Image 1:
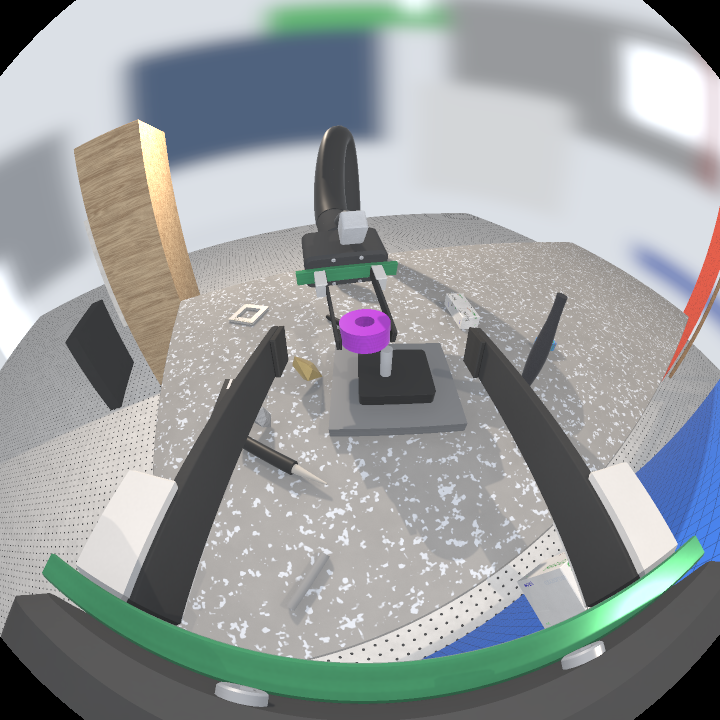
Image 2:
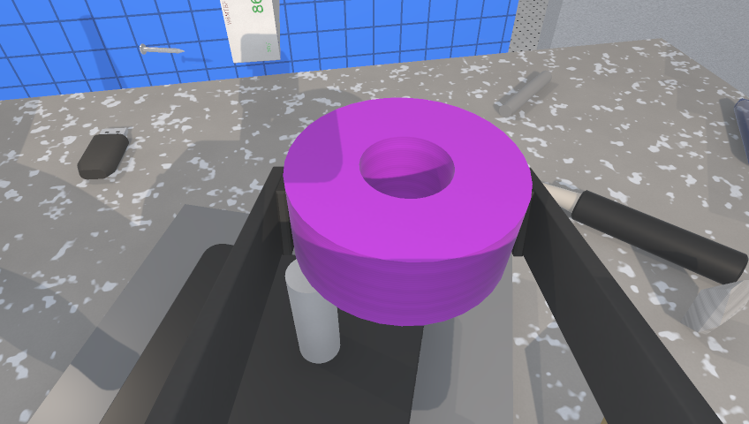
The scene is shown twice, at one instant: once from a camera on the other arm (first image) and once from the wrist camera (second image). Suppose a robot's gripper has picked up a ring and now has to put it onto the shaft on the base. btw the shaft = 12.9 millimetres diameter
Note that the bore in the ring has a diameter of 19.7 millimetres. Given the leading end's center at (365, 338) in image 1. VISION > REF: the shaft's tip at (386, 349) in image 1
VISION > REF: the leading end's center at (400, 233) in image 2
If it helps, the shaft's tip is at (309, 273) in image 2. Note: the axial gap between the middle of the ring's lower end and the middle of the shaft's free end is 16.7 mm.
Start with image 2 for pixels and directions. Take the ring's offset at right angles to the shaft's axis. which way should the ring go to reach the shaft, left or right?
left
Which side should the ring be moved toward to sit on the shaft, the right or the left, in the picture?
left
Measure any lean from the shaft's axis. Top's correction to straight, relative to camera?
2° away from the camera.
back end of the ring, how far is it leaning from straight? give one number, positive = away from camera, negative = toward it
-2°
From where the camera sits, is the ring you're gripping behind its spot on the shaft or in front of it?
In front
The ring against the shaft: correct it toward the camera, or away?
away
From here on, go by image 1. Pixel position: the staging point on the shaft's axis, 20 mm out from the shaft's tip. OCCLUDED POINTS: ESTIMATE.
(387, 334)
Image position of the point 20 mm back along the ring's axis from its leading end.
(364, 322)
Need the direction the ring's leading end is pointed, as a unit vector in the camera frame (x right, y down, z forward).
[0.05, 0.78, 0.62]
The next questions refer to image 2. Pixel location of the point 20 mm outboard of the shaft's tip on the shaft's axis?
(301, 219)
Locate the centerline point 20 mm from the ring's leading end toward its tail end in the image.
(406, 169)
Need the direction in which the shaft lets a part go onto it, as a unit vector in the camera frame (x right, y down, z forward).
[0.01, 0.71, 0.70]
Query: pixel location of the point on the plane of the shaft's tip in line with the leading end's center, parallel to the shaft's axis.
(397, 277)
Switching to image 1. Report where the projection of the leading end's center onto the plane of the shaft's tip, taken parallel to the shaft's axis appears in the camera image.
(365, 351)
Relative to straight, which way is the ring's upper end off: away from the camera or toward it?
Its upper end is off away from the camera.
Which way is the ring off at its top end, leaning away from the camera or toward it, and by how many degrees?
Away from the camera, 2°
